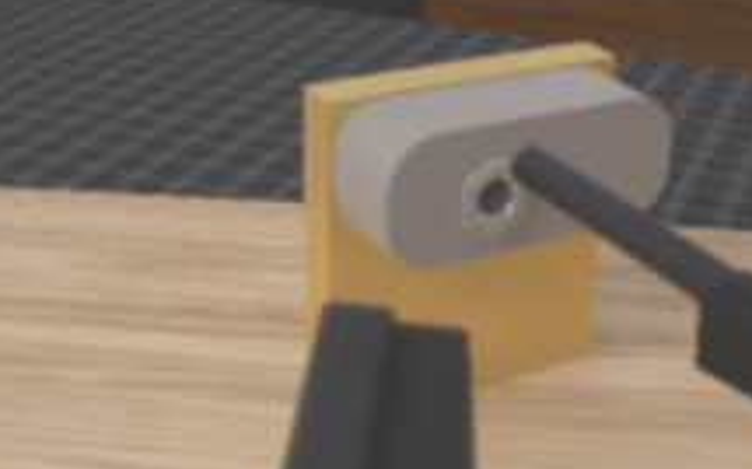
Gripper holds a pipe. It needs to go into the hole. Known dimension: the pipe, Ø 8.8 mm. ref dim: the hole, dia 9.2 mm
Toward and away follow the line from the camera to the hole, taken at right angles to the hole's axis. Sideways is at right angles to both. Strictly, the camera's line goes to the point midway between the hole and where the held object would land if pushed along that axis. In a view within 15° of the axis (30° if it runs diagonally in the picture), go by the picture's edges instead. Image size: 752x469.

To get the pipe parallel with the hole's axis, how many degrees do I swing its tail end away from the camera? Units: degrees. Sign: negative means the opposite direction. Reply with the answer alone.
+1
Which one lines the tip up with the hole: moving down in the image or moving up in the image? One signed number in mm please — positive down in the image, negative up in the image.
+10
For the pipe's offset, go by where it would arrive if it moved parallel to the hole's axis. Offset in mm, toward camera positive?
6 mm
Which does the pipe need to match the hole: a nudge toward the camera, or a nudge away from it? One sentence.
It needs a nudge away from the camera.
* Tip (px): [528, 165]
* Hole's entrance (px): [496, 199]
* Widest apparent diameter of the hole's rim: 42 px
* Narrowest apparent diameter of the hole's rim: 32 px
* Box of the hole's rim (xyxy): [478, 179, 513, 218]
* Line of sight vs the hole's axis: 41 degrees
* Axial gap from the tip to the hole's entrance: 10 mm
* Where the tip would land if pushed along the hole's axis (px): [501, 148]
